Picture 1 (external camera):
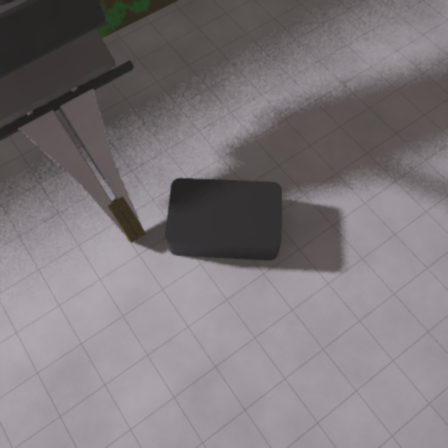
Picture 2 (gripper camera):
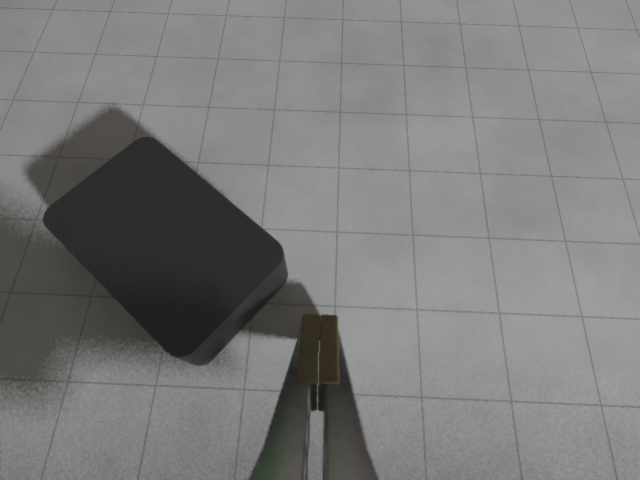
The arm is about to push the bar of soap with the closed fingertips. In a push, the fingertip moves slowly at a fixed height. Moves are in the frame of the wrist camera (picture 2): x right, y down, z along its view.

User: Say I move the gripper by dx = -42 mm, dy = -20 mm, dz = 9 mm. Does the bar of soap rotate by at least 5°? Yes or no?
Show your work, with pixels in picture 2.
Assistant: The push goes from (319, 327) to (219, 275).
In picture 2, it goes mostly left.
The center of mass is at (171, 246). Projected to the push's height, it's at (177, 252).
The push's line passes through the center of mass.
Pushing left, through the center of mass, slides it with almost no turn.
Answer: No
